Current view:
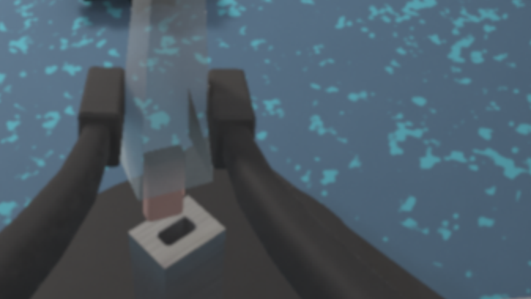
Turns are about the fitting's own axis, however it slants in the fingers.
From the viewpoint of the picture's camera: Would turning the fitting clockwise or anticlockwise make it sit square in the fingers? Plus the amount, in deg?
20° clockwise
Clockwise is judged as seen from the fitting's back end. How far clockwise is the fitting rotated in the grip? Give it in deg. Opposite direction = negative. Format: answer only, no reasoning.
-20
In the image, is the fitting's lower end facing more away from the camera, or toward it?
away
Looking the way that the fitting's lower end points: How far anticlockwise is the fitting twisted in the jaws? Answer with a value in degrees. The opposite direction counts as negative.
20
